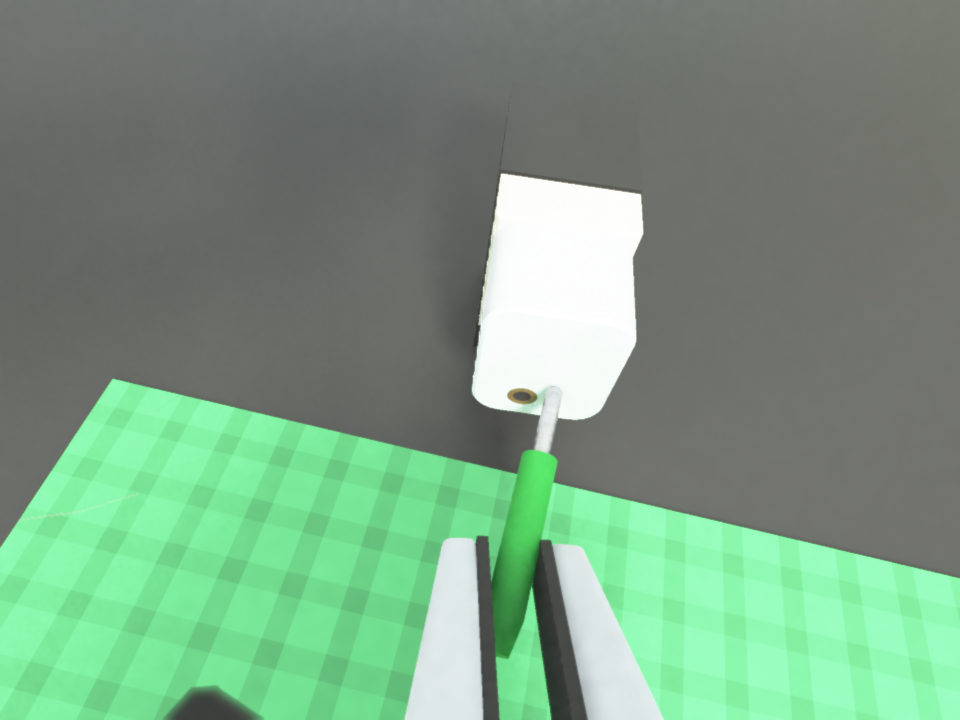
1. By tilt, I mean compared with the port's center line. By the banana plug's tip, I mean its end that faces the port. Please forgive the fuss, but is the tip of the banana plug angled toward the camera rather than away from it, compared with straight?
Yes

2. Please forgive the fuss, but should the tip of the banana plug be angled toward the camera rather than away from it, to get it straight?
No

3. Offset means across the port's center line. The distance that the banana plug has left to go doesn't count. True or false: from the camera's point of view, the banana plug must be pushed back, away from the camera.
True

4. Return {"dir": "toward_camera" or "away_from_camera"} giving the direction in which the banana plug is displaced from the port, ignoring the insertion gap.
{"dir": "toward_camera"}

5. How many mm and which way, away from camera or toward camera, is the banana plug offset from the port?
4.7 mm toward the camera.

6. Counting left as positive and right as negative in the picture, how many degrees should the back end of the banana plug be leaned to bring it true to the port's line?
-9°

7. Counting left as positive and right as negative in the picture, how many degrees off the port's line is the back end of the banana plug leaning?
9°

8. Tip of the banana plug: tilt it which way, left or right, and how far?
9° to the left

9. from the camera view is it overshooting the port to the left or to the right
to the right
